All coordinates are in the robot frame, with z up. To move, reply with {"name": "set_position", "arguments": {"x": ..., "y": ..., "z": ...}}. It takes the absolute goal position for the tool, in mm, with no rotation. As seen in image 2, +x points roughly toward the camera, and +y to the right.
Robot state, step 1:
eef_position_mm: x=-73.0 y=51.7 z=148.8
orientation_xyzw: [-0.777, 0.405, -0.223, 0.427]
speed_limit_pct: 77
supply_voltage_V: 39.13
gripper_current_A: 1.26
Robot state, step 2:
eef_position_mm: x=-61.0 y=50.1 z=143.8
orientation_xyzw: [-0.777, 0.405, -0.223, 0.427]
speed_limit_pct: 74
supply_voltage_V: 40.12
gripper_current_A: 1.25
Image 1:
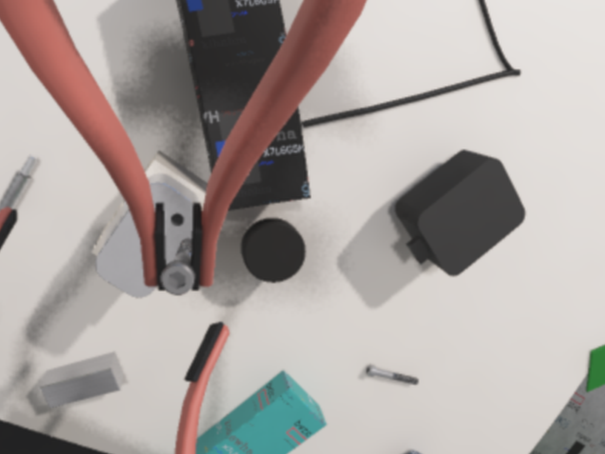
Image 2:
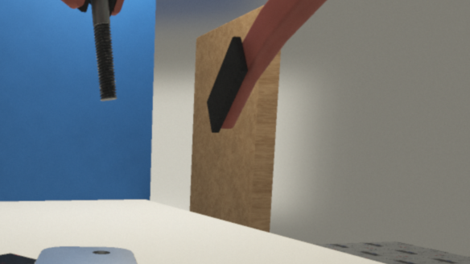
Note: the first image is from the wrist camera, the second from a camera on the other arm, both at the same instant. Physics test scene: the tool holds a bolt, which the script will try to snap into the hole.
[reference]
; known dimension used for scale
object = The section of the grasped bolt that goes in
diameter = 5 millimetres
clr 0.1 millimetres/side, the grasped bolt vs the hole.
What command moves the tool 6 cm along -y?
{"name": "set_position", "arguments": {"x": -61.0, "y": -9.9, "z": 143.8}}
